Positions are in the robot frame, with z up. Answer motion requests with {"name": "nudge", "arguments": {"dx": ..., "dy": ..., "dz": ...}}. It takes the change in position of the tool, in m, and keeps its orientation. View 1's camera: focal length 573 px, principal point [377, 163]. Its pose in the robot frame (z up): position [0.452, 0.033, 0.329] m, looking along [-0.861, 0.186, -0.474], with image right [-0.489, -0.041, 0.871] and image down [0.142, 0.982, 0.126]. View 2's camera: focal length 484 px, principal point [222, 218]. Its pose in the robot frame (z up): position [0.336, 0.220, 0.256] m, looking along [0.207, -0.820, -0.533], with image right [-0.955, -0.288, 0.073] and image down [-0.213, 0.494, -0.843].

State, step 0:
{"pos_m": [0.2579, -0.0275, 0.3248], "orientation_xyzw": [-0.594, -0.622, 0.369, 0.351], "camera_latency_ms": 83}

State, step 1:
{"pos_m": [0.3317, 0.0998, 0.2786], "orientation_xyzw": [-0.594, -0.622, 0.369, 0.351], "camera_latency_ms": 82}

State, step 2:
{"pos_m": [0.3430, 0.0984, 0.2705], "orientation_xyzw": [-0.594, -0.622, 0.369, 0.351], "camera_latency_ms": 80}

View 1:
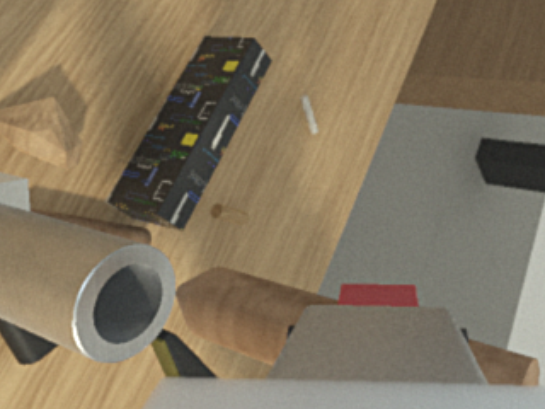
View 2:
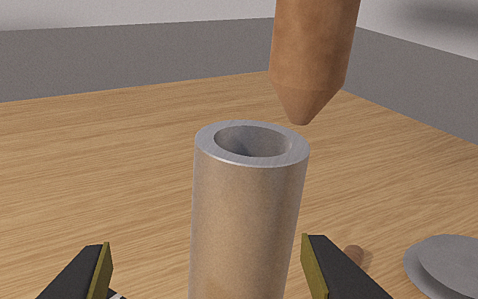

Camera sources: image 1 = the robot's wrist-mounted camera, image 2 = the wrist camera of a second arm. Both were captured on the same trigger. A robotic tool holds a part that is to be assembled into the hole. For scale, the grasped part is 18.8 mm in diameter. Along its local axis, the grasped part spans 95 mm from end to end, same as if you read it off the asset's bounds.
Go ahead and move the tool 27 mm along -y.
{"name": "nudge", "arguments": {"dx": 0.0000, "dy": -0.0270, "dz": 0.0000}}
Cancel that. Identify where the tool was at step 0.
[0.2579, -0.0275, 0.3248]
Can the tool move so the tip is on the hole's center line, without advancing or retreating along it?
{"name": "nudge", "arguments": {"dx": 0.0115, "dy": 0.0009, "dz": 0.0000}}
